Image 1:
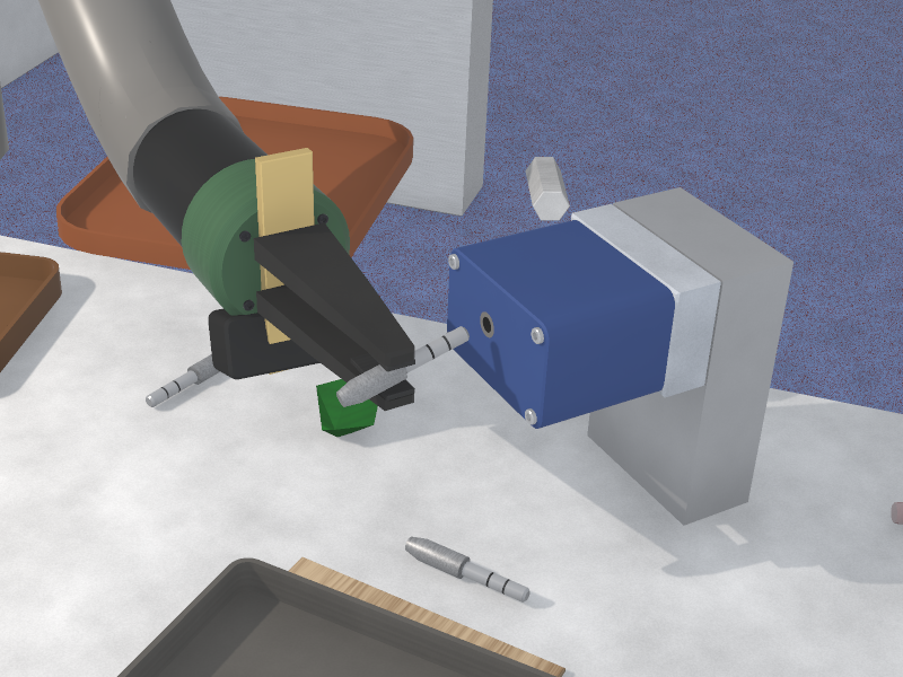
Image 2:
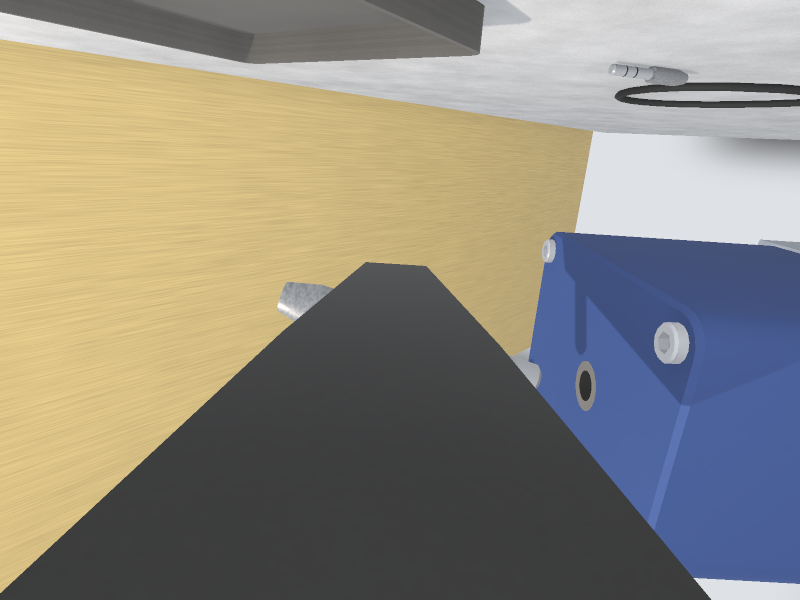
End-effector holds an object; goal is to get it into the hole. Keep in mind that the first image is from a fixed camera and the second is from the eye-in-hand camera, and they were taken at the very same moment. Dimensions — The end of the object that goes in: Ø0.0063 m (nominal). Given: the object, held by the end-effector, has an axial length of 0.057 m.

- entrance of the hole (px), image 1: [487, 324]
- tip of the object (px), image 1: [466, 332]
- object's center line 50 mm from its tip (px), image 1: [356, 391]
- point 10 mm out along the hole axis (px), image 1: [465, 330]
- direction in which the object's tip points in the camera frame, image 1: [0.85, -0.45, 0.27]
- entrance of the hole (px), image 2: [585, 385]
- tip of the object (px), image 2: [536, 379]
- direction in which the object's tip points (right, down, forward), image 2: [0.94, 0.32, 0.10]
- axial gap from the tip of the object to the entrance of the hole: 10.3 mm
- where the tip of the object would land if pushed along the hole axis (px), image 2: [583, 382]
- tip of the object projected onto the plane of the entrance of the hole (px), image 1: [488, 326]

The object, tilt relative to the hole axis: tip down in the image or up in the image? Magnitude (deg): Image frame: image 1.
up, 13 degrees

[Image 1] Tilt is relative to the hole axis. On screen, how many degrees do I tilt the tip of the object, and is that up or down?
13°, down

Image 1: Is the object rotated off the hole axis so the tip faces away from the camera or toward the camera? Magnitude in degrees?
toward, 10 degrees

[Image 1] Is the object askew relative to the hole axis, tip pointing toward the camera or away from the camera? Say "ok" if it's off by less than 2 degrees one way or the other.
toward

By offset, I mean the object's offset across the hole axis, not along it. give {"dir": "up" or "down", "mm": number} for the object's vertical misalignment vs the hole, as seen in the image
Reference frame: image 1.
{"dir": "down", "mm": 0.8}

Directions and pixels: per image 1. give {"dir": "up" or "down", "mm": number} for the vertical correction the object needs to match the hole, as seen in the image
{"dir": "up", "mm": 0.8}

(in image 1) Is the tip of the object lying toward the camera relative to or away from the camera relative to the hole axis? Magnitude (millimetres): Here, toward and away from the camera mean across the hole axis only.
toward, 1.0 mm

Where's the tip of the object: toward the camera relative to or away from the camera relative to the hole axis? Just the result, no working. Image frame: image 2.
away

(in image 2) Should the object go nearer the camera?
Yes

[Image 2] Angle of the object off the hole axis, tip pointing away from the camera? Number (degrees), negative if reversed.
8

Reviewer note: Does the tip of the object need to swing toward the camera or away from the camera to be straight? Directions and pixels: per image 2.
The tip needs to swing 8° toward the camera.
